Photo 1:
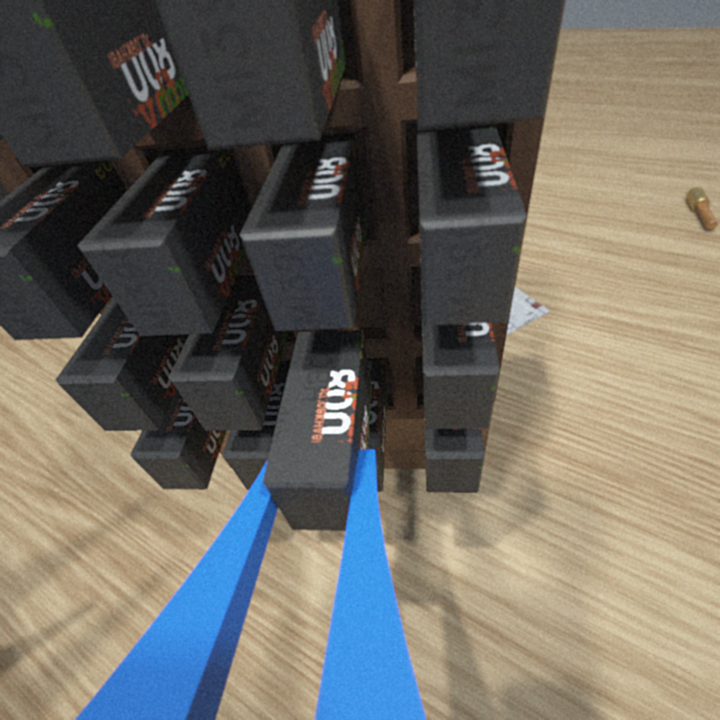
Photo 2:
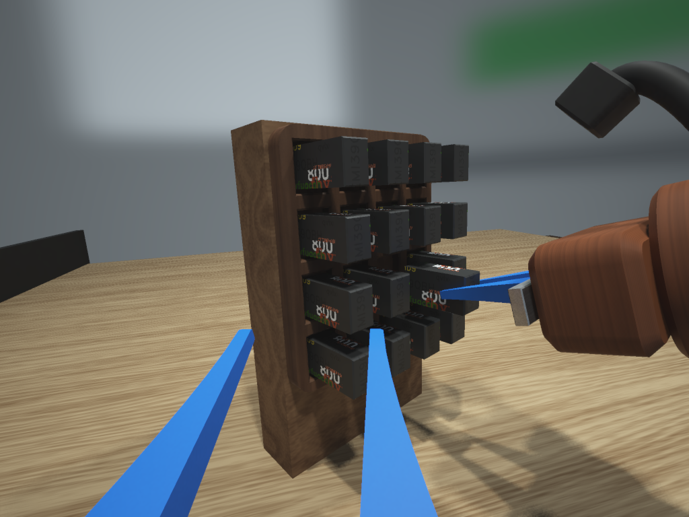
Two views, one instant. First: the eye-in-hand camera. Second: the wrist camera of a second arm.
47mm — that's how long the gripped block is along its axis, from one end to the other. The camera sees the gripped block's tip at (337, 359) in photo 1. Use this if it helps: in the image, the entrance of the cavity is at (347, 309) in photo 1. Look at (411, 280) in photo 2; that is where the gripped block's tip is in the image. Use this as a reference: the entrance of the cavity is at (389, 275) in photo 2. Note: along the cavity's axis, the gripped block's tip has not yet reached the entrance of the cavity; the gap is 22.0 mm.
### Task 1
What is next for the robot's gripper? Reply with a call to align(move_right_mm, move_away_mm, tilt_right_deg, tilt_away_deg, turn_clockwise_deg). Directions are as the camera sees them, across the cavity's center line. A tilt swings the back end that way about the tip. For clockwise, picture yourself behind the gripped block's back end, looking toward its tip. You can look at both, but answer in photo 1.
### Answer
align(0.9, -0.5, 0, 0, 0)
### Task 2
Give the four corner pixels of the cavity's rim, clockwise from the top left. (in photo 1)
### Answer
(303, 274), (378, 270), (386, 340), (321, 343)
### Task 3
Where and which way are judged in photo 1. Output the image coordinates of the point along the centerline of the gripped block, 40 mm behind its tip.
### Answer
(319, 483)
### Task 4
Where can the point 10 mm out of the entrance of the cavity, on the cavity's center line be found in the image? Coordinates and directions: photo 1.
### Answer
(344, 330)
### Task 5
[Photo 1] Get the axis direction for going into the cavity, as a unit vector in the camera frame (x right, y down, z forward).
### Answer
[0.07, -0.74, 0.67]
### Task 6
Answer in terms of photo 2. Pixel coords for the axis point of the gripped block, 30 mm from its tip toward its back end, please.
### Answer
(448, 288)
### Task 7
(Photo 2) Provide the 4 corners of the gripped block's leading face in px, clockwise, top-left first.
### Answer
(404, 267), (419, 262), (419, 293), (404, 299)
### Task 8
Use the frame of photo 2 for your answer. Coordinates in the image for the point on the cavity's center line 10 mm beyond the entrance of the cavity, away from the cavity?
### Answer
(399, 277)
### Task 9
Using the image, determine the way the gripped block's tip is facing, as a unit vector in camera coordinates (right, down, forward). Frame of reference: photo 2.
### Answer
[-0.66, -0.12, 0.74]
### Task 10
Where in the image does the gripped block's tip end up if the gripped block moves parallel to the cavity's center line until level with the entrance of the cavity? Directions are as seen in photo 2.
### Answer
(388, 275)
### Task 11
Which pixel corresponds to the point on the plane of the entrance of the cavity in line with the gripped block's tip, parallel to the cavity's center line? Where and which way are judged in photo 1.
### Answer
(344, 310)
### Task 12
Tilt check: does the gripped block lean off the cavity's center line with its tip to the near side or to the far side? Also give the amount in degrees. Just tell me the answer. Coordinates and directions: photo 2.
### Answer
near side, 0.2 degrees
